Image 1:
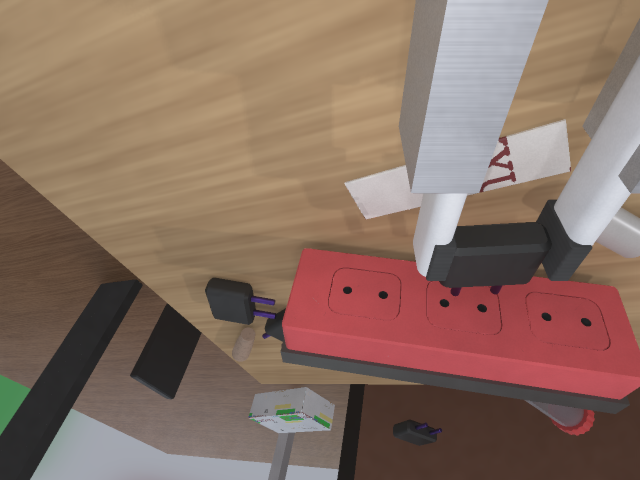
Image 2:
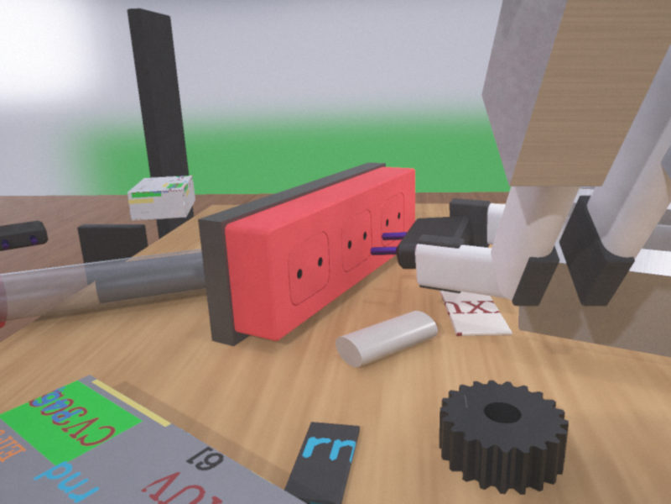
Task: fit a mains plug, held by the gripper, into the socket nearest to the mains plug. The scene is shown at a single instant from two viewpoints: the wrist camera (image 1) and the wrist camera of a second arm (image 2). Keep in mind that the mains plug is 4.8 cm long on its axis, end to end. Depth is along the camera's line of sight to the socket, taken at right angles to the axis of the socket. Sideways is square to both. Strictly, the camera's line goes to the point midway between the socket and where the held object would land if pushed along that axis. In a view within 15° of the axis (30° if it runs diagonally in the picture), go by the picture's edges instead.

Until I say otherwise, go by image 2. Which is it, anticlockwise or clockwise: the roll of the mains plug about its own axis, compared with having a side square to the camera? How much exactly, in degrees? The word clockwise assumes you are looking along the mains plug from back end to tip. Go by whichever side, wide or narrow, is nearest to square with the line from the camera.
24 deg anticlockwise

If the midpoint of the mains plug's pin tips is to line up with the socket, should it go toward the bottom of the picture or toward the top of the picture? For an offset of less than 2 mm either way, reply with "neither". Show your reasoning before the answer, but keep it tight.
Tip at x=377, y=243, socket at x=357, y=240
Gap along the axis ≈ 13.3 mm
Pushed straight in, it lands at x=355, y=241
Its miss has a component of 1.2 px toward the bottom of the picture
Scale that way ≈ 1.78 px/mm
Offset = 1.2 / 1.78 = 0.7 mm
Answer: neither

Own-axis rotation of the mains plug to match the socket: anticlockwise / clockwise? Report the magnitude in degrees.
9 deg clockwise

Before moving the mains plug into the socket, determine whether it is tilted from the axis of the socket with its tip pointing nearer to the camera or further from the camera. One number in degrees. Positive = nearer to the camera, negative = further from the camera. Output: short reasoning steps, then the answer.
If it were straight, the mains plug would be seen about 66° from end-on
It's seen about 68° from end-on
Its back end leans 68 - 66 = 2° further from the camera, so its tip points nearer to the camera
Answer: 2

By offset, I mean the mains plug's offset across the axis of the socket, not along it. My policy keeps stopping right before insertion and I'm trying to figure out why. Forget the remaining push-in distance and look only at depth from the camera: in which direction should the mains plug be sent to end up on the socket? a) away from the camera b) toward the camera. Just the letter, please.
a

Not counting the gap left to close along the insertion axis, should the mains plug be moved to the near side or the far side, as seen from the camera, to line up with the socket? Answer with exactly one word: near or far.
far
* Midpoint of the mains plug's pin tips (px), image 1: x=474, y=291
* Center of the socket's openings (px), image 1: x=463, y=305
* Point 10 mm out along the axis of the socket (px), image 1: x=468, y=294
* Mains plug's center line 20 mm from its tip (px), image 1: x=483, y=271
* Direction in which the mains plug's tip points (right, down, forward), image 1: [0.09, 0.57, 0.82]
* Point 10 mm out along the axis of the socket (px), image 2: x=373, y=242
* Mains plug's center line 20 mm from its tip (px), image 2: x=412, y=242
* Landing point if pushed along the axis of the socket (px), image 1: x=467, y=306

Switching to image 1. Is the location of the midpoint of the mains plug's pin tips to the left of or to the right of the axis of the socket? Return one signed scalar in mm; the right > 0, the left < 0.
2.2

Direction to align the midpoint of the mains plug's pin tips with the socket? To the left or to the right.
Left
